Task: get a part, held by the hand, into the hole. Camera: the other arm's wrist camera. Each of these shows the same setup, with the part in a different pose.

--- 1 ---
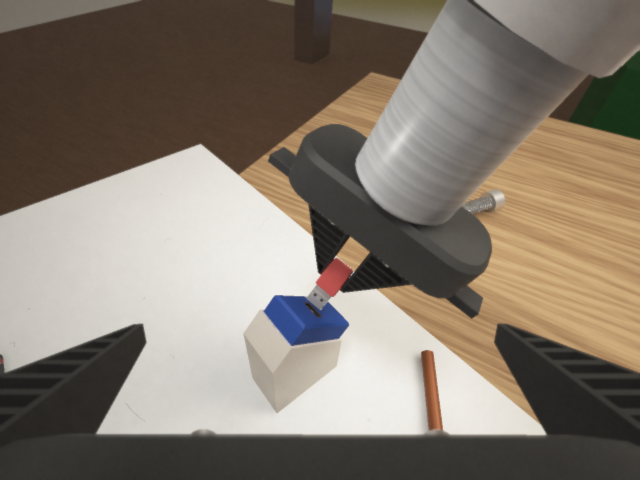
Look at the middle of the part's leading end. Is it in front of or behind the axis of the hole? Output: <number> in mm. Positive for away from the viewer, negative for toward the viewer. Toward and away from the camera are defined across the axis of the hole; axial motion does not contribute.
-1.9
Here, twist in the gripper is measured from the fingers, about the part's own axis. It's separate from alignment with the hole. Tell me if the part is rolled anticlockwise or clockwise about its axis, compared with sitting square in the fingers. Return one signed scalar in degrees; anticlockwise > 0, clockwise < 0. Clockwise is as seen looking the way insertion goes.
-2
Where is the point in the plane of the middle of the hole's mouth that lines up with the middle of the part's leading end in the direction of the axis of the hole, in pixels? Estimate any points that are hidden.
[309, 309]

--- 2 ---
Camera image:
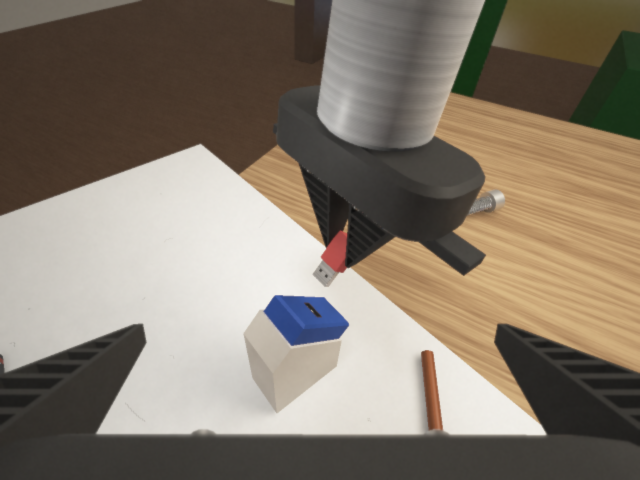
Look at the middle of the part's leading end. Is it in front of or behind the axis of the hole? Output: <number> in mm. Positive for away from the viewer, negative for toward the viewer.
-11.2
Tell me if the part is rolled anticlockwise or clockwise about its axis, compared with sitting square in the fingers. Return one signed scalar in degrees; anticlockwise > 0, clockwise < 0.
0
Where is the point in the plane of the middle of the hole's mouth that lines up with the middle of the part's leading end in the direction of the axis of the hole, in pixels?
[300, 308]

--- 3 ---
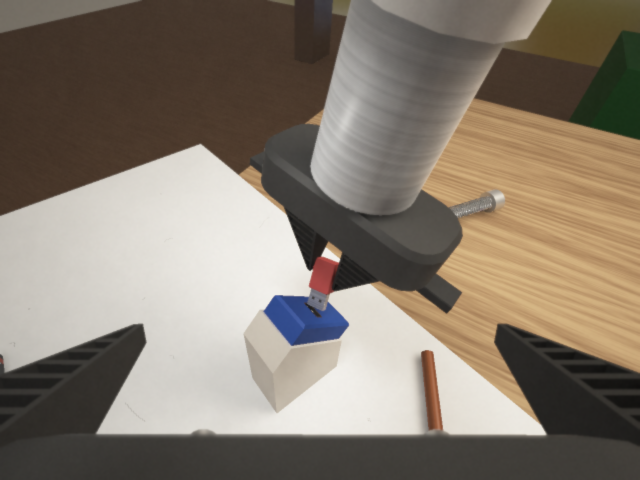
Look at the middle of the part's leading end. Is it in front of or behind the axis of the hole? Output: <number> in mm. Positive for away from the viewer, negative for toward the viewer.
1.3
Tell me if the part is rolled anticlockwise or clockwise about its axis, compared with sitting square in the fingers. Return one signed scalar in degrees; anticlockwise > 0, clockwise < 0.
-5
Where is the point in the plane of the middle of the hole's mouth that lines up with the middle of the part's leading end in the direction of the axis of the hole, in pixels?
[314, 309]

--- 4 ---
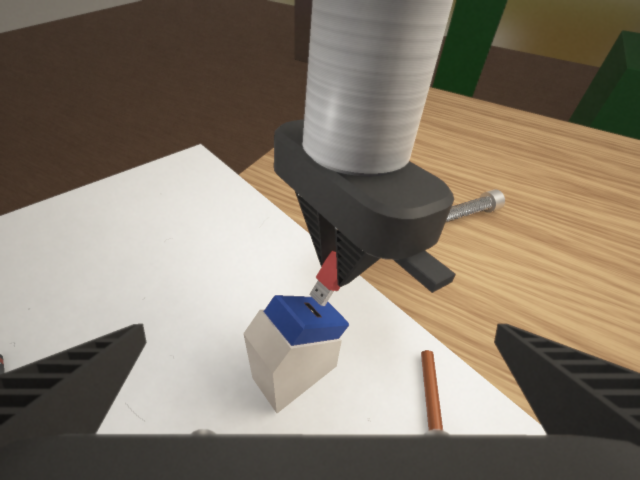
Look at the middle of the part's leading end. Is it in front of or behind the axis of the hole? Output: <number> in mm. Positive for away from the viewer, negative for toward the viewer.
-3.3
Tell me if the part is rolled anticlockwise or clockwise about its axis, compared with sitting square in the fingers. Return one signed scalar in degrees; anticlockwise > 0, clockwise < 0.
3
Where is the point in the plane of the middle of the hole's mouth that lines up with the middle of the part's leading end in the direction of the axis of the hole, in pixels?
[309, 310]

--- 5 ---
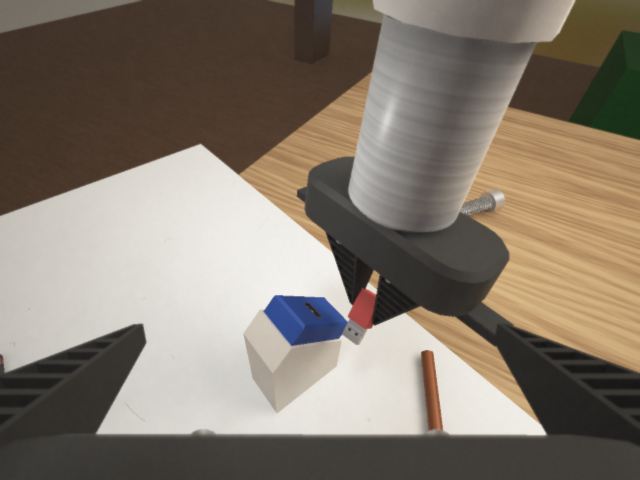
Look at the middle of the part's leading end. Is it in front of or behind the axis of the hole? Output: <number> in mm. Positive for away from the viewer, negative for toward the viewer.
-2.8
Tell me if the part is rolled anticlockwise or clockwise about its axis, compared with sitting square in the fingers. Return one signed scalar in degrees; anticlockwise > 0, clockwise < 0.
0
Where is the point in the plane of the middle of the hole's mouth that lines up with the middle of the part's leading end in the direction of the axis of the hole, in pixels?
[349, 341]
